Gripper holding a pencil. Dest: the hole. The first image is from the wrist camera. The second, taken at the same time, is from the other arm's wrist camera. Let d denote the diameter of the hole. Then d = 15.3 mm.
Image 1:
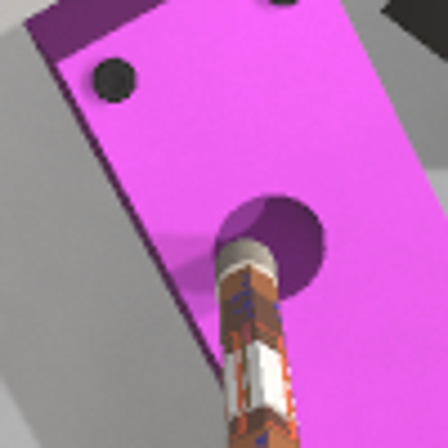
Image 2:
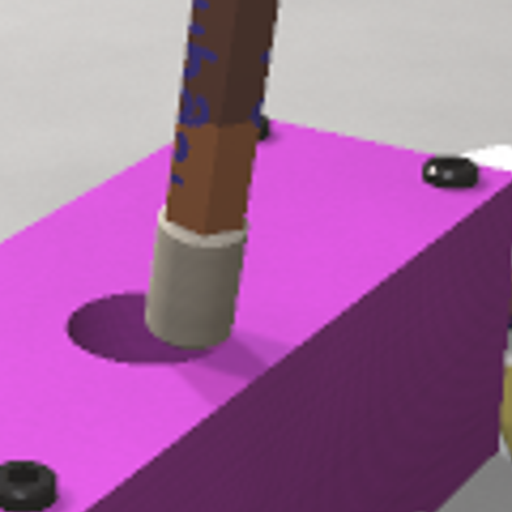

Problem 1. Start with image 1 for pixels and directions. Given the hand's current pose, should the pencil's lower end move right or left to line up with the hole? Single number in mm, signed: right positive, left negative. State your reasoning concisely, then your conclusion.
Leading end at (244, 266), hole at (269, 249)
Gap along the axis ≈ 0.8 mm
Pushed straight in, it lands at (242, 265)
Its miss has a component of 25.3 px left
Scale that way ≈ 7.37 px/mm
Offset = 25.3 / 7.37 = 3.4 mm
=> 3.4

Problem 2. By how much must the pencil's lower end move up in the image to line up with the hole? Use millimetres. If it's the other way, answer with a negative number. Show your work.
Leading end at (244, 266), hole at (269, 249)
Gap along the axis ≈ 0.8 mm
Pushed straight in, it lands at (242, 265)
Its miss has a component of 15.4 px down in the image
Scale that way ≈ 7.15 px/mm
Offset = 15.4 / 7.15 = 2.2 mm
=> 2.2

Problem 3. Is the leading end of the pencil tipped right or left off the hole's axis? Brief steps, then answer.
Leading end at (244, 266)
50 mm back along its center line: (256, 387)
If it were straight, that would be at (349, 390)
The difference has a component of 90.2 px left
At about 8.87 px/mm, that's 90.2 / 8.87 = 10.2 mm
Its back end leans asin(10.2 / 50) = 12° that way, so its leading end points right
=> Right

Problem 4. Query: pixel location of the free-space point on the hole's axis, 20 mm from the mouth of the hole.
(308, 292)

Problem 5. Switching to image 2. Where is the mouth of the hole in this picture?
(149, 327)

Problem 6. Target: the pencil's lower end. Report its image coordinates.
(187, 330)

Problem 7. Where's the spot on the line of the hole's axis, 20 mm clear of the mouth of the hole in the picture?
(151, 124)

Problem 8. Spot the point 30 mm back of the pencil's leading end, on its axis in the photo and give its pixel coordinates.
(229, 43)

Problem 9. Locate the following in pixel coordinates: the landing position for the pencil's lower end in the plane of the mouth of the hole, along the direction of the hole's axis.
(187, 337)
